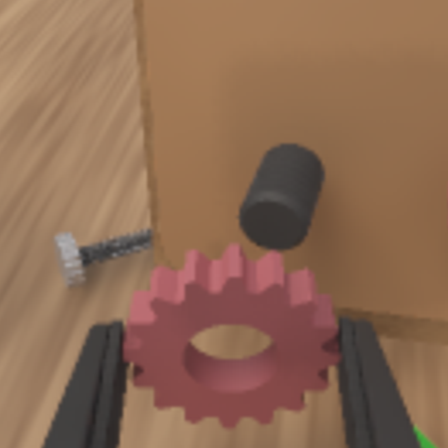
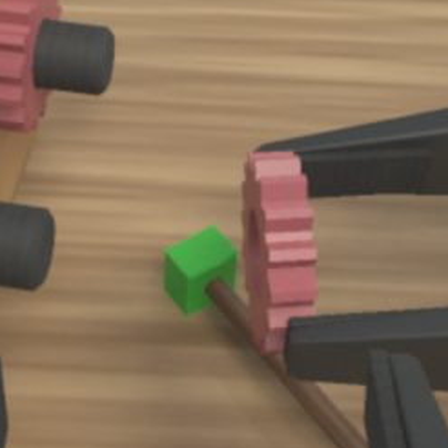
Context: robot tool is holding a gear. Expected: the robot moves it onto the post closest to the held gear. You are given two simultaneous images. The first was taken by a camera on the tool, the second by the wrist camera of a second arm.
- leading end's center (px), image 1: (231, 326)
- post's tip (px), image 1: (272, 225)
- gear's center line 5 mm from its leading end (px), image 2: (284, 251)
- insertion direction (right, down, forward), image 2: [-0.99, -0.12, 0.10]
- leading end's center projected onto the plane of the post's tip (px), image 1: (278, 203)
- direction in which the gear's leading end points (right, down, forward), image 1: [-0.01, -0.46, 0.89]
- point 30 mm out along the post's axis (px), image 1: (232, 330)
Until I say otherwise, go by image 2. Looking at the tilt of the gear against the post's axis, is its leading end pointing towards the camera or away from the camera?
towards
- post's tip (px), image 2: (46, 250)
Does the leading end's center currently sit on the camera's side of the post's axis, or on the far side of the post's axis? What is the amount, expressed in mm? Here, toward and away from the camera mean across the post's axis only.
3.2 mm to the camera's side
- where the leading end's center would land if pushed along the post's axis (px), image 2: (47, 223)
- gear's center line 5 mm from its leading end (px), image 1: (231, 349)
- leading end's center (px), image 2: (254, 253)
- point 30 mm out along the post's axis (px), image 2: (223, 275)
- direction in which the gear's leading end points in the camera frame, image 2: [-0.99, 0.04, -0.10]
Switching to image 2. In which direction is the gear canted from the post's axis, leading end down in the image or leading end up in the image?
down
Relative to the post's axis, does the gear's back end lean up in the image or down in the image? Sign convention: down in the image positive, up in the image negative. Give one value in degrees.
-11
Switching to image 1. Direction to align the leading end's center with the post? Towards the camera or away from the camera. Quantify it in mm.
5.4 mm away
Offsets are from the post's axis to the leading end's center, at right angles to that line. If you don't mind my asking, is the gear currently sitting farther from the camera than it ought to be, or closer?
closer
